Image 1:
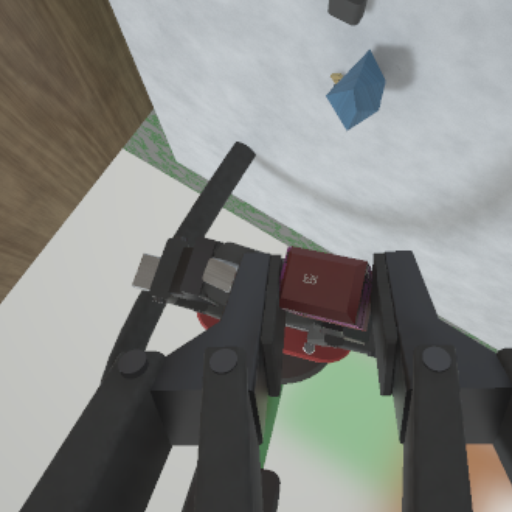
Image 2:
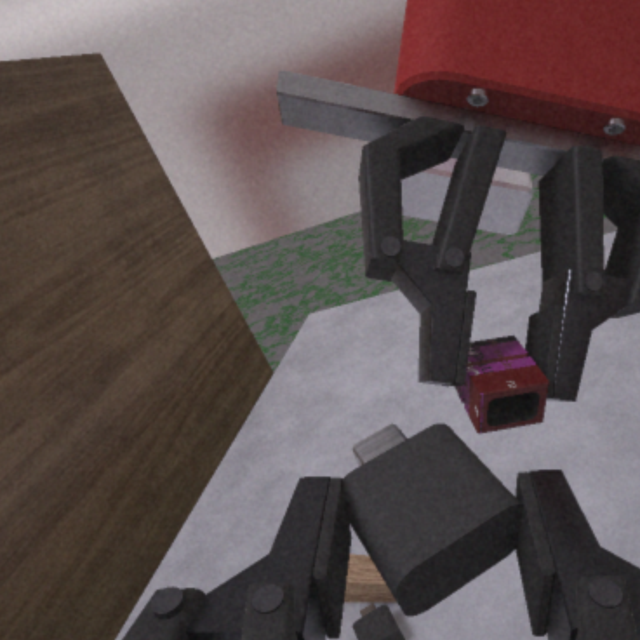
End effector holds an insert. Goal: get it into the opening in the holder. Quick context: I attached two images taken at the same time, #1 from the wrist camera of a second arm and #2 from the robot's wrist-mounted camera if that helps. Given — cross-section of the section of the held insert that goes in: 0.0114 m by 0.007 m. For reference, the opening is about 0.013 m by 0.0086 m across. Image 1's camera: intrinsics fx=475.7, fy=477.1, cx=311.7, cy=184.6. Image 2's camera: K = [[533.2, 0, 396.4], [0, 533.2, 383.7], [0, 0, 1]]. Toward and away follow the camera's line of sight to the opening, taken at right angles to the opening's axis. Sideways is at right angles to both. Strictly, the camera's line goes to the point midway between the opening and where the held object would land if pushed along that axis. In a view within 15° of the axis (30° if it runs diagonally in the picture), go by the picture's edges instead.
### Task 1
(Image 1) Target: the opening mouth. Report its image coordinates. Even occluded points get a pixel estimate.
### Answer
(337, 297)

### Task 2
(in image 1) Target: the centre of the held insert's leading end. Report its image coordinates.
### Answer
(218, 274)

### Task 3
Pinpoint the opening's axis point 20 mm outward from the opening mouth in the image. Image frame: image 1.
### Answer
(348, 305)

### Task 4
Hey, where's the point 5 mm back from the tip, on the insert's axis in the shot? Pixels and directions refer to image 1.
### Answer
(230, 276)

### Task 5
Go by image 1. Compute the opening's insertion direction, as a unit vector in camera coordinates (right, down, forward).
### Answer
[-0.21, -0.34, -0.92]

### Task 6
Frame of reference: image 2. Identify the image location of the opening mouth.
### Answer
(513, 409)

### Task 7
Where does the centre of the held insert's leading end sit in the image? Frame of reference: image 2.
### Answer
(375, 443)

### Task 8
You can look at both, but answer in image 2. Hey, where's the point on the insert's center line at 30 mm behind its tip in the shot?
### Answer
(451, 543)

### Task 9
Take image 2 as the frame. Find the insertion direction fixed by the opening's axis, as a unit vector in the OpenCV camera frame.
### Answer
[-0.20, -0.57, 0.80]

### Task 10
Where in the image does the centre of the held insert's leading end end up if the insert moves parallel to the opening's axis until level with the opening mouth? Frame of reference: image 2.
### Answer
(373, 431)

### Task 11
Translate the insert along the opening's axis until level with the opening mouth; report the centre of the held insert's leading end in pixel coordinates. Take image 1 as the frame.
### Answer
(213, 271)

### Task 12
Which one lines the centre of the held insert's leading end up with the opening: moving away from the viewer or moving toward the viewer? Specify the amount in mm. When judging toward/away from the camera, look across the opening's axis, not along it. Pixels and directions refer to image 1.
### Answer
toward, 33 mm

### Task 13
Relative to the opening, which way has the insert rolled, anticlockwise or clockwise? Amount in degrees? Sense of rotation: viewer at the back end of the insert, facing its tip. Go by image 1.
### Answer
anticlockwise, 9°

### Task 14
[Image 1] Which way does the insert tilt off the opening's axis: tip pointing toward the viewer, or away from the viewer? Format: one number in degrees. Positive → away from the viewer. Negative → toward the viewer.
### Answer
+17

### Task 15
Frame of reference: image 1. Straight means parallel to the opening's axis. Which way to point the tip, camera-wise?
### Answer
Toward the camera.

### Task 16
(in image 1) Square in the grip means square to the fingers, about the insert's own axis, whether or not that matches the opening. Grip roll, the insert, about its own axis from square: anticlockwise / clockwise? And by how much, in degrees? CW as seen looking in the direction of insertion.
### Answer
anticlockwise, 7°

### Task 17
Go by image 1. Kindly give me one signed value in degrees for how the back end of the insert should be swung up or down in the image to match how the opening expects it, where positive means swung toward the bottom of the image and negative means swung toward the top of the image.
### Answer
+9°

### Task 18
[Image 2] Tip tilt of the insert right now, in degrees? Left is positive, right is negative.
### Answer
+16°

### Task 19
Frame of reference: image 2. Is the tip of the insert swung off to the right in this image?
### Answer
No.
